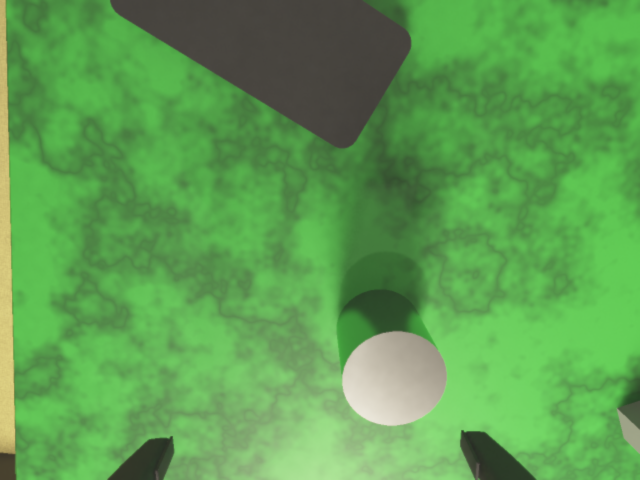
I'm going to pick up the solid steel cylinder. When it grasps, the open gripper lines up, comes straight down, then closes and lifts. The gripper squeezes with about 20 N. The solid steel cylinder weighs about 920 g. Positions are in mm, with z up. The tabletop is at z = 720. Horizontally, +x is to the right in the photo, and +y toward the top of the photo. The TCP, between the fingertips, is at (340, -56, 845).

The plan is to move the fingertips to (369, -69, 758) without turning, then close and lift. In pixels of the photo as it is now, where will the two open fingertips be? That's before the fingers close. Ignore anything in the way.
(279, 353) and (462, 350)

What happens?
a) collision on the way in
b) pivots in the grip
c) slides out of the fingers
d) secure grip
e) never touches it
d

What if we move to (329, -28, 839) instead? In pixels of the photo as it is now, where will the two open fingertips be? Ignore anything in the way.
(140, 361) and (428, 355)
